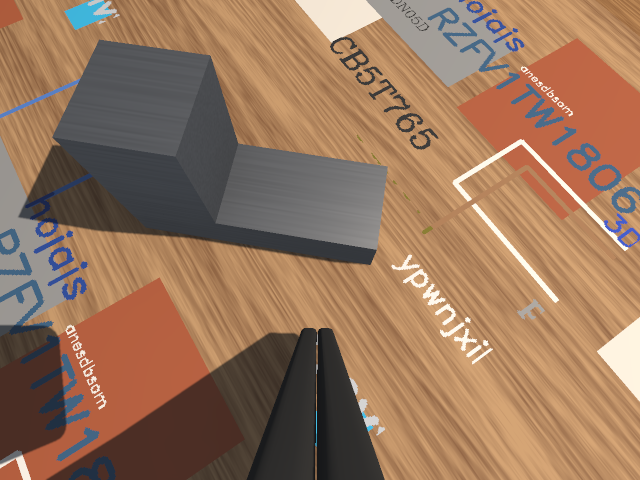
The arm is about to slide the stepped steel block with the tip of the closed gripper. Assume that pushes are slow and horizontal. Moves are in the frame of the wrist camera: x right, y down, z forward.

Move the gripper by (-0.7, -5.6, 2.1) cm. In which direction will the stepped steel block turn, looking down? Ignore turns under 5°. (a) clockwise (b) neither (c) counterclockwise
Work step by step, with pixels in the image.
The push goes from (317, 344) to (296, 154).
In the image, it goes mostly up.
The center of mass is at (221, 174). Projected to the push's height, it's at (228, 190).
The push's line passes right of the center of mass.
Pushing up, right of the center of mass, turns it counterclockwise.
Answer: c

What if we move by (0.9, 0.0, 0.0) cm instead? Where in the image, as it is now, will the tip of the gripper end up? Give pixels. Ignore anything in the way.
(351, 342)
